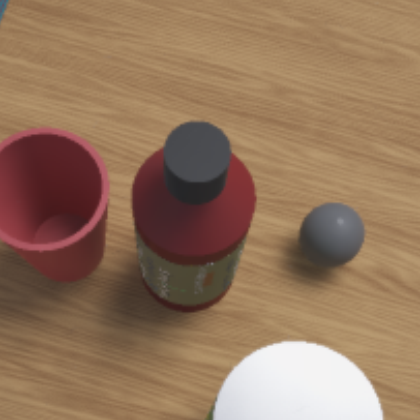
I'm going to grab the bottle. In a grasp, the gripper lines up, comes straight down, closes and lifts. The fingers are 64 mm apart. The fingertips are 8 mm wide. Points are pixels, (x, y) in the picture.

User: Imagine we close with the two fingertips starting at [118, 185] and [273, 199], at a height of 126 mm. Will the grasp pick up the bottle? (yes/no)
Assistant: no
